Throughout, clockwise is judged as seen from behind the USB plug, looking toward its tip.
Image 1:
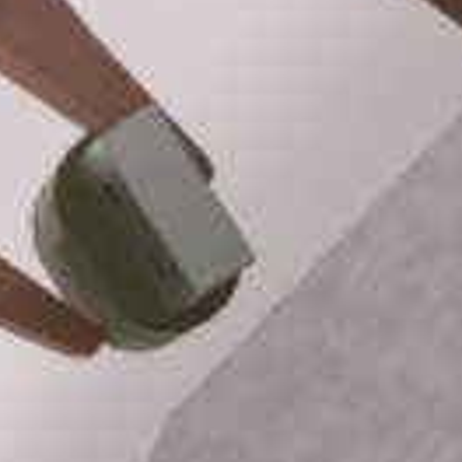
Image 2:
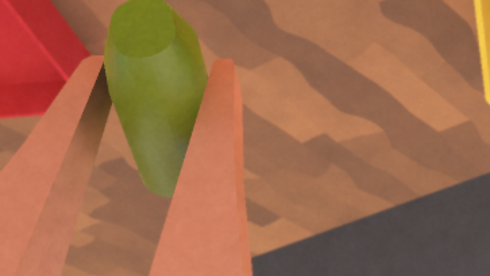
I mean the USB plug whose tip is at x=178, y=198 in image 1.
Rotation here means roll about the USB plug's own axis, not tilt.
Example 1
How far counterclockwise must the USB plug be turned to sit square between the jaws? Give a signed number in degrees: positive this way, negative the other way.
-23
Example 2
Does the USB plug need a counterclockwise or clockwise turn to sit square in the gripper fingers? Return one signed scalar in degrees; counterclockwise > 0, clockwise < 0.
-23
